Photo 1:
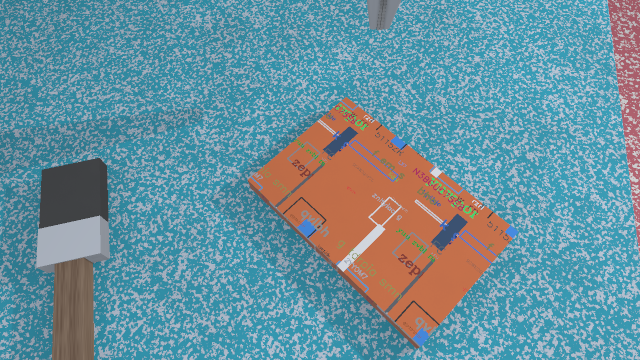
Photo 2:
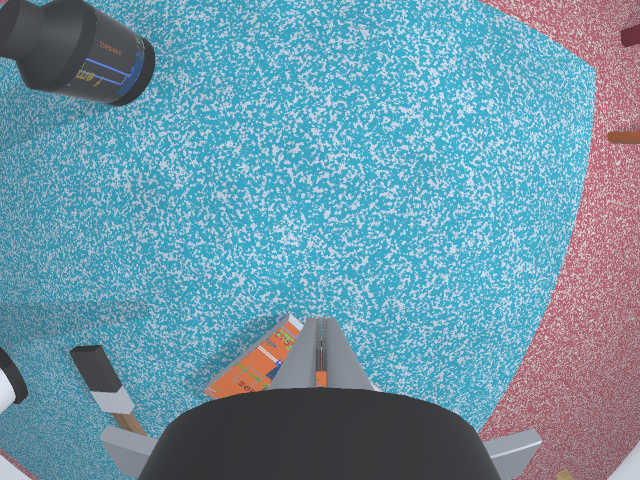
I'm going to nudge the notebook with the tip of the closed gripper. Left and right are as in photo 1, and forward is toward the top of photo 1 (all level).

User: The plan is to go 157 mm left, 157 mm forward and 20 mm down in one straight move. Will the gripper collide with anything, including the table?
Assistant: Yes.
